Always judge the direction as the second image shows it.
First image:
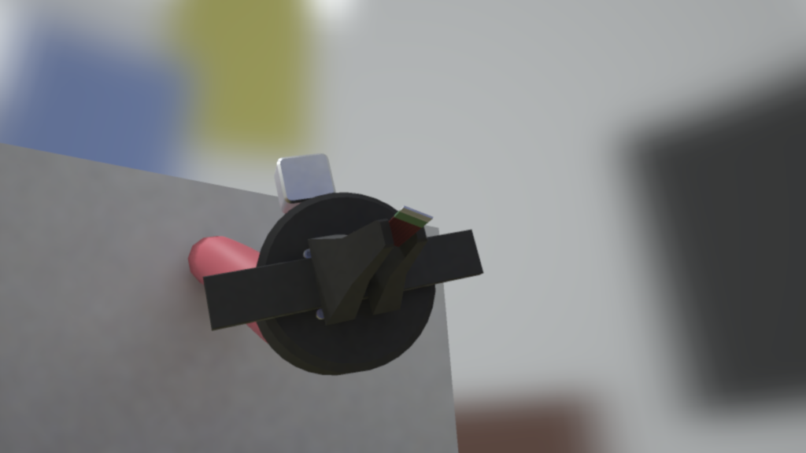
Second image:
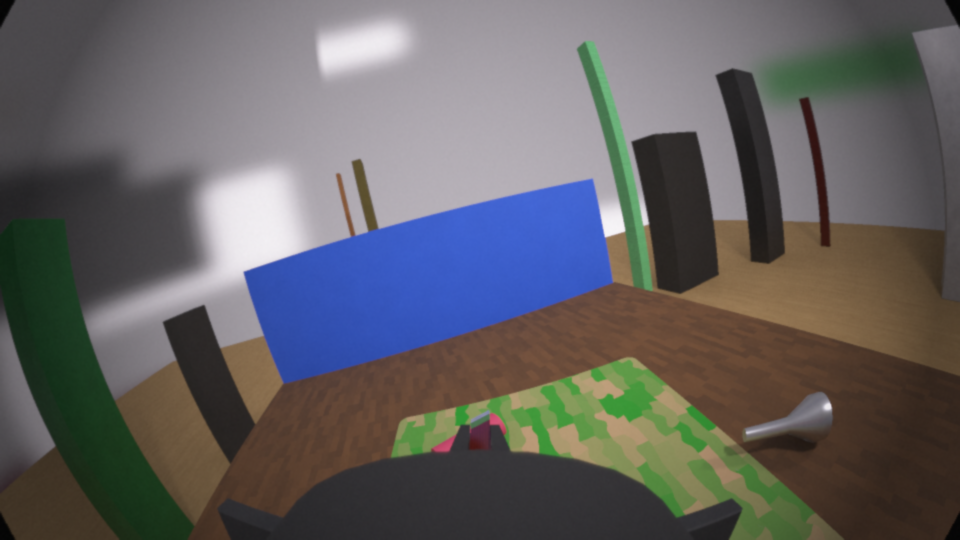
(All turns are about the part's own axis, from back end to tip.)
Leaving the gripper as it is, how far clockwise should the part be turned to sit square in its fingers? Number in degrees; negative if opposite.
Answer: 30.6

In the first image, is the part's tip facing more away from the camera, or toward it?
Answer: Toward

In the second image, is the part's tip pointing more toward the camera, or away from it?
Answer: Away
